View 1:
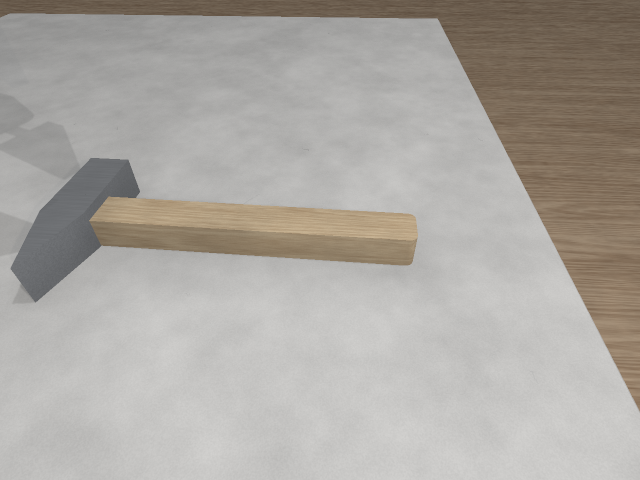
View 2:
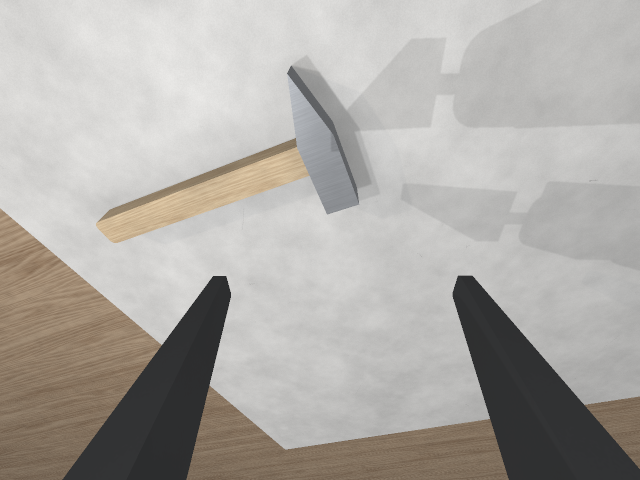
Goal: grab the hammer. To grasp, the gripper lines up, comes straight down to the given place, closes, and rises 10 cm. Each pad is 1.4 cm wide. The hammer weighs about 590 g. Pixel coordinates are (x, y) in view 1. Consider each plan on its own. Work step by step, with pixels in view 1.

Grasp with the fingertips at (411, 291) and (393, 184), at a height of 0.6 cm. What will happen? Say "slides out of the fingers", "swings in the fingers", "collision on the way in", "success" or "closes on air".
Way in: clear.
The fingers overlap it by 1.5 cm from their tips.
Width at the pads: 2.5 cm
Once gripped, the pads press on it head-on.
Weight: about 590 g
Center of mass: (103, 213), 19.8 cm horizontally from the middle of where it's gripped
That's more twist than the pads can resist.
Answer: swings in the fingers

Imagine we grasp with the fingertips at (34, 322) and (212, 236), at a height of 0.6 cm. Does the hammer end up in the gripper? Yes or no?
Way in: a finger hits the hammer at (203, 214).
Answer: No
